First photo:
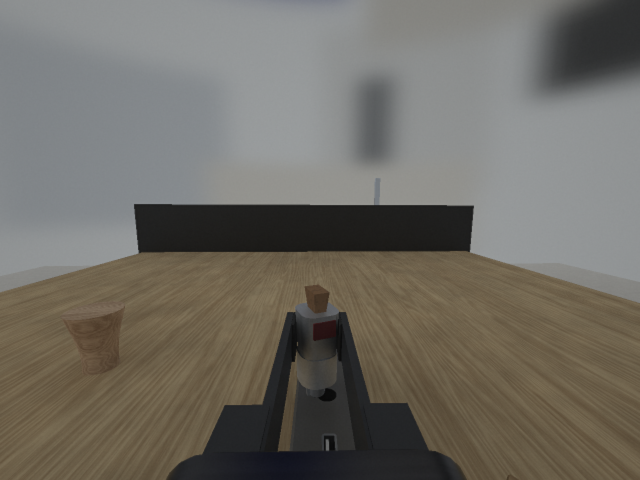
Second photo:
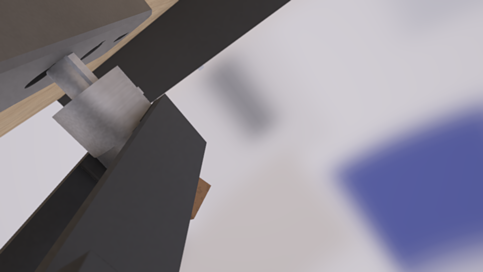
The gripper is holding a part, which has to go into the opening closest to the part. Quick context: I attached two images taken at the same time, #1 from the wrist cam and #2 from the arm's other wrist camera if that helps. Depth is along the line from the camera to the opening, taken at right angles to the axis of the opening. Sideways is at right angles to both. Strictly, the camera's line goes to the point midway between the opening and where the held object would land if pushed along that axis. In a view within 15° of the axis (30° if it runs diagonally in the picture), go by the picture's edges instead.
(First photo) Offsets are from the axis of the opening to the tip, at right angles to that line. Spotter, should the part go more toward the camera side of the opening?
Yes
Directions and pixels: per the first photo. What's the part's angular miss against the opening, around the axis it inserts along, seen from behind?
21.9 degrees counterclockwise
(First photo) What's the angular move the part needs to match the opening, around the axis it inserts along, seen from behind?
21.9 degrees clockwise
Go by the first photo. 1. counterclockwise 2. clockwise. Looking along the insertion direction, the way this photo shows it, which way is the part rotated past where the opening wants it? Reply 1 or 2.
1
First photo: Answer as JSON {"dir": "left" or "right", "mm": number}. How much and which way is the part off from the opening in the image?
{"dir": "left", "mm": 6}
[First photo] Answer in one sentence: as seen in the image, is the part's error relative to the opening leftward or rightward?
Its error is leftward.
